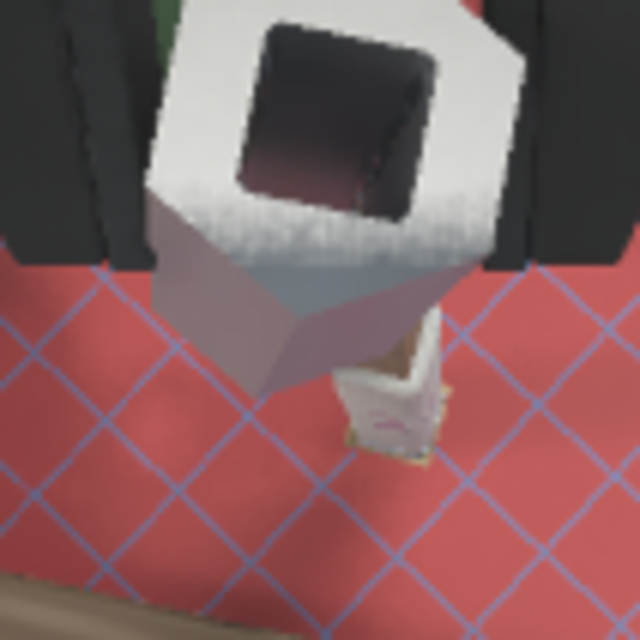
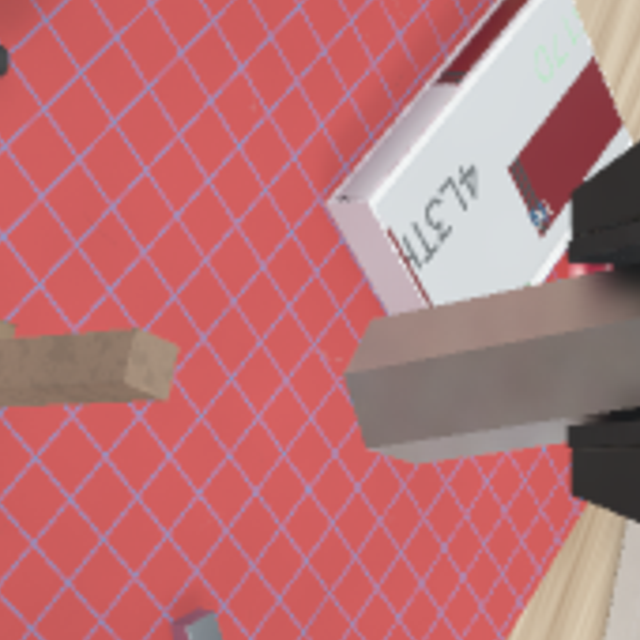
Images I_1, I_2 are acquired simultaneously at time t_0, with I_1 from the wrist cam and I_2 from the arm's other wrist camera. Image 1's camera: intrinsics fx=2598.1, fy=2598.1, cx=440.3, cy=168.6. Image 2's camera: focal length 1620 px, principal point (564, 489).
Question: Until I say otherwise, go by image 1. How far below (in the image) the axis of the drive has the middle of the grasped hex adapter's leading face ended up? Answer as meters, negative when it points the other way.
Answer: 0.0049
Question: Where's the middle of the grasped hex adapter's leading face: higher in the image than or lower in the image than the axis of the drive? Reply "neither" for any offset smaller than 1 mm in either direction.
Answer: Lower
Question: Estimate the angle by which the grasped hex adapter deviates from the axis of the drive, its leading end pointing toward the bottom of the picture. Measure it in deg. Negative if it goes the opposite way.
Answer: -1
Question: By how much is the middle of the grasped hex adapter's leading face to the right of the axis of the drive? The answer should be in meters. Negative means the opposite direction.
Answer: -0.0038
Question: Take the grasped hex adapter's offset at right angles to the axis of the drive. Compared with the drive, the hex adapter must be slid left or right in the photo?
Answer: Right
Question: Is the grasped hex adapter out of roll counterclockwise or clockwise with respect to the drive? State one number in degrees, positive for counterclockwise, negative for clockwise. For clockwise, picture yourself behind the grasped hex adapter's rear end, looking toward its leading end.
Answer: 5
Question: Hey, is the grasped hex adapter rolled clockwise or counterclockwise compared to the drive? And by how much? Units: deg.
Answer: Counterclockwise, 5 degrees
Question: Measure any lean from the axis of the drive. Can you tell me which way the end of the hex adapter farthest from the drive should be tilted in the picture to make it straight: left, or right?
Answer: Left
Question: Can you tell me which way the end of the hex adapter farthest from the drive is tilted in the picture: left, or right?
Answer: Right
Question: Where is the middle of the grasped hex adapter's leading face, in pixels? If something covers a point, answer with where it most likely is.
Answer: (281, 265)
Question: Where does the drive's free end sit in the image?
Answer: (365, 251)
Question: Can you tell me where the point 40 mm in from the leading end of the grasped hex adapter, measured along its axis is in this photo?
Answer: (325, 152)
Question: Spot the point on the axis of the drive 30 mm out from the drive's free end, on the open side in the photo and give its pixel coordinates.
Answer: (350, 177)
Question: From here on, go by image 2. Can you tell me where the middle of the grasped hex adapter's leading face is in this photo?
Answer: (391, 393)
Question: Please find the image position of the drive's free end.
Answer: (151, 364)
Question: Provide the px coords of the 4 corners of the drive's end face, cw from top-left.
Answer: (135, 326), (179, 346), (167, 401), (123, 383)
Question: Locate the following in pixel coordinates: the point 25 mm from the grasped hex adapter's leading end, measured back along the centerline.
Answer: (602, 355)
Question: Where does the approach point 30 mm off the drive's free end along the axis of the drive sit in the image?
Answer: (362, 351)
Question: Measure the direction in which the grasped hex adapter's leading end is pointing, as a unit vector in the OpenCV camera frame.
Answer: [-0.83, 0.11, 0.54]
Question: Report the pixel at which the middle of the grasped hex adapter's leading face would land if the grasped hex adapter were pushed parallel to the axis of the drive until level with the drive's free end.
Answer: (186, 402)
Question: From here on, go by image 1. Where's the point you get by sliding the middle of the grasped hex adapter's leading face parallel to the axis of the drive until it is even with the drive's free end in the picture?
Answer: (308, 323)
